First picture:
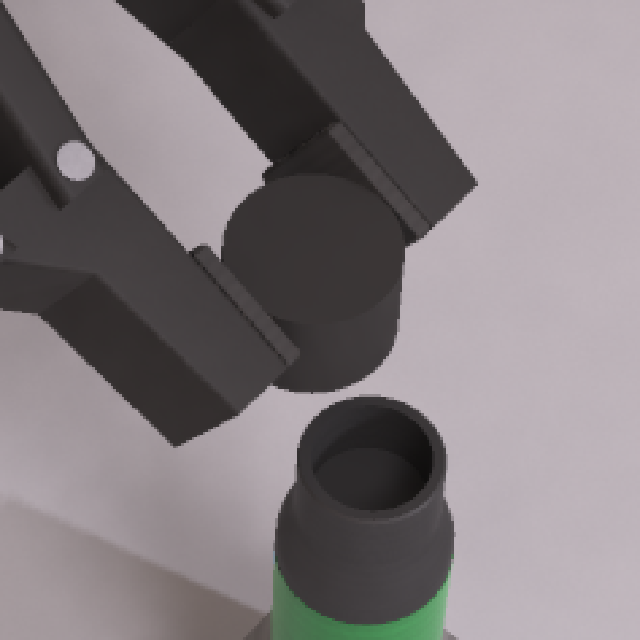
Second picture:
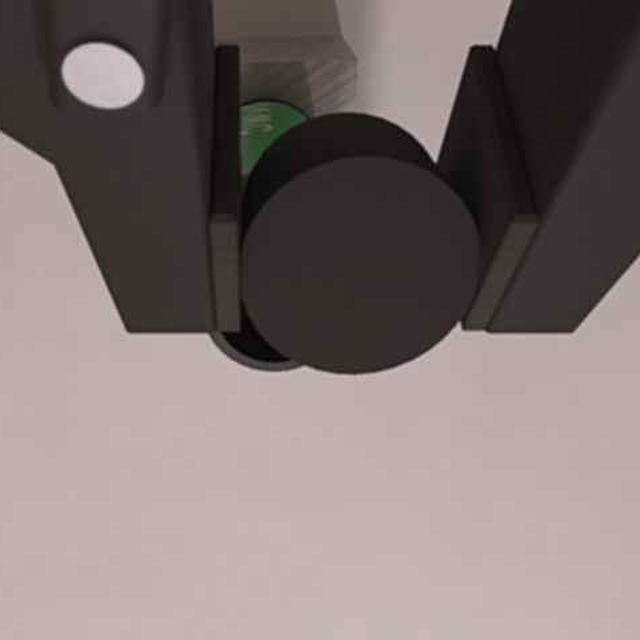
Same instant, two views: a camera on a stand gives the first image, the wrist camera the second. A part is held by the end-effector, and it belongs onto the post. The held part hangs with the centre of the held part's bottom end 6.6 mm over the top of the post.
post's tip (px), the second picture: x=274, y=312
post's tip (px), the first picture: x=372, y=457
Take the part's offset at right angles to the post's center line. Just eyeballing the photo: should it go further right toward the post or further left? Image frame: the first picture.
It should go further right.
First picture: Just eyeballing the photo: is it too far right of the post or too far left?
It's too far left.
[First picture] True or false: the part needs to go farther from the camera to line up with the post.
False
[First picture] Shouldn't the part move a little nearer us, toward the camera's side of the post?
Yes
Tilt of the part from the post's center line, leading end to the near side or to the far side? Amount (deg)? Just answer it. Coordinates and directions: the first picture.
0 deg
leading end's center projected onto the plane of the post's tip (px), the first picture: x=308, y=349
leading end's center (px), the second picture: x=341, y=212
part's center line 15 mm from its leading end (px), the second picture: x=358, y=272
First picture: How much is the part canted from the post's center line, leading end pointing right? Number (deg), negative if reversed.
0
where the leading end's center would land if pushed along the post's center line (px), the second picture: x=335, y=191
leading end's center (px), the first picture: x=310, y=319
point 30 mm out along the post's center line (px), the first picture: x=384, y=320
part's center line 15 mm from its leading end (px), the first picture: x=313, y=249
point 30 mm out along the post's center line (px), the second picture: x=283, y=471
